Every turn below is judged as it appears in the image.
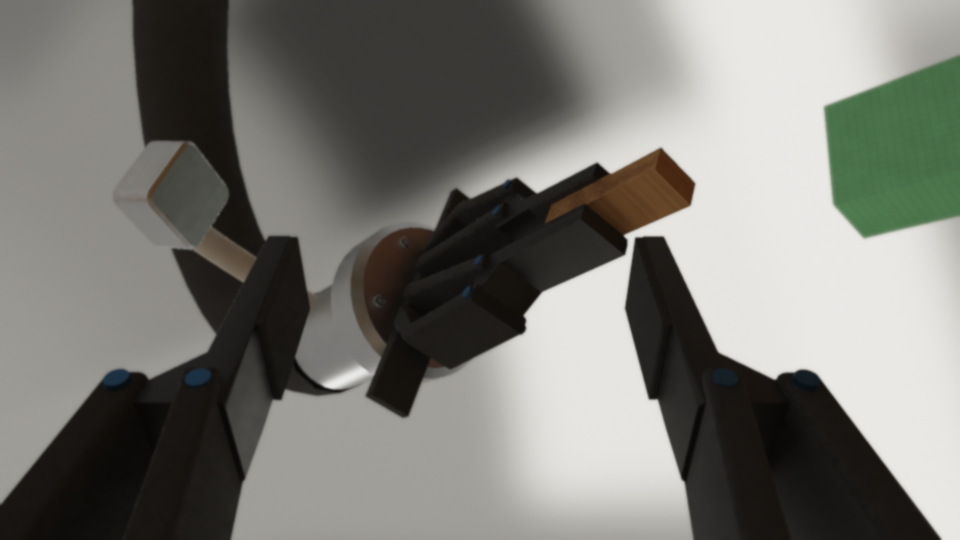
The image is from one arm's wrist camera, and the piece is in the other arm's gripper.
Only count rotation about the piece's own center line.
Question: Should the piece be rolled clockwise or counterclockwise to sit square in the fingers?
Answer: Counterclockwise
